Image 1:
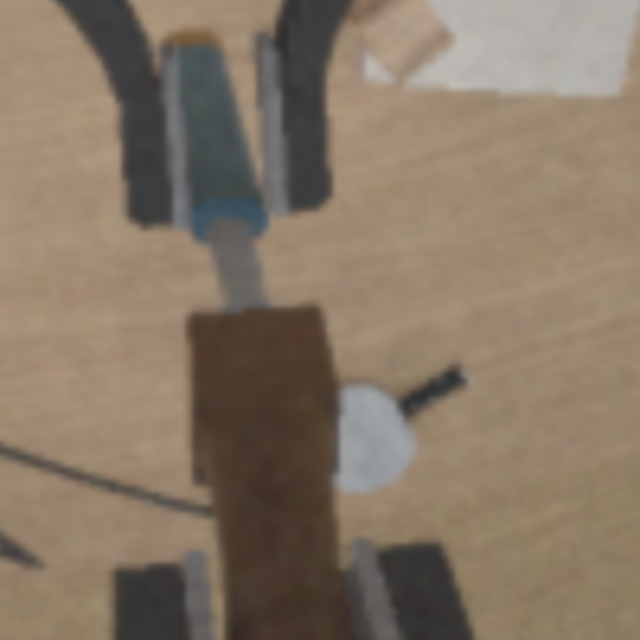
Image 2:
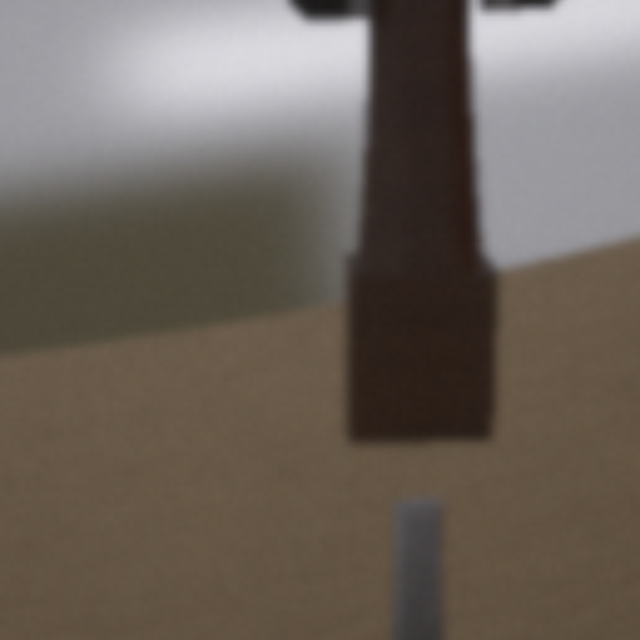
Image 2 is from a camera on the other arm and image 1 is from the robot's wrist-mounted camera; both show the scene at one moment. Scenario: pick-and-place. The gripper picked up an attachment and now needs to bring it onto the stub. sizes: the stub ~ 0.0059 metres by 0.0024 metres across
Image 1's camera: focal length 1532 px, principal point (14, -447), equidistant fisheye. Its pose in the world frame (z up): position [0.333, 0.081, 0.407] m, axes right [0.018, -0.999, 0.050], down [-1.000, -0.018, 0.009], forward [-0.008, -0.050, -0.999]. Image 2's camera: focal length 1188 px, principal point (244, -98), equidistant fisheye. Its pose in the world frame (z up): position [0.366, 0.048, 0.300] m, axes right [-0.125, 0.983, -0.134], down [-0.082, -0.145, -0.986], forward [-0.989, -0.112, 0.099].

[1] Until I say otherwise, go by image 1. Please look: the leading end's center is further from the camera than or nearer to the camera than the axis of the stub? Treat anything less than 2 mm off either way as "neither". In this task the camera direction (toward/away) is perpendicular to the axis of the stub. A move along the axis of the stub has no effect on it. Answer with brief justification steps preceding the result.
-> Image 1: leading end at (254, 350), stub at (247, 310)
Image 2: leading end at (416, 425), stub at (417, 503)
Let g be the gap along the axis, d the offset away from image 1's camera, and s the offset to the right in image 1
s ≈ -0.1 mm
In image 1 it looks 4.8 mm out along the axis: 0.5 g + 0.86 d = 4.8
In image 2 it looks 8.6 mm out along the axis: 0.92 g + 0.38 d - 0.1 s = 8.6
Solving: g = 9.3 mm, d = 0.2 mm
=> neither
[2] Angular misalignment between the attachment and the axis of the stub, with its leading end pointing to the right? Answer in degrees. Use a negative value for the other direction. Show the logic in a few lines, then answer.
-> Leading end at (254, 350)
30 mm back along its center line: (274, 504)
If it were straight, that would be at (286, 502)
The difference has a component of 12.6 px to the left
At about 10.5 px/mm, that's 12.6 / 10.5 = 1.2 mm
Its rear end leans asin(1.2 / 30) = 2° that way, so its leading end points to the right
=> 2
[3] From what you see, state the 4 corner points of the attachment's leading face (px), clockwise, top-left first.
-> (186, 310), (323, 302), (320, 388), (187, 395)
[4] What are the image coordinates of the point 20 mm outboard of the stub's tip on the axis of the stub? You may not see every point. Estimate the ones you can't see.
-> (265, 398)
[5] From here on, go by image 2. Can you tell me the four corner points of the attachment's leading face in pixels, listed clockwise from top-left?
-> (344, 410), (480, 406), (495, 441), (346, 445)
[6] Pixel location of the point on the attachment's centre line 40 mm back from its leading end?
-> (419, 56)
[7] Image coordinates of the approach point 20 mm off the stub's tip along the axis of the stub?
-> (414, 332)
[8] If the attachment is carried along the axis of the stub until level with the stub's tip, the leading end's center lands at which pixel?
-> (418, 503)
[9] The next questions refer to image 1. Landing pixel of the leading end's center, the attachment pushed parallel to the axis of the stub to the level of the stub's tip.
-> (246, 311)
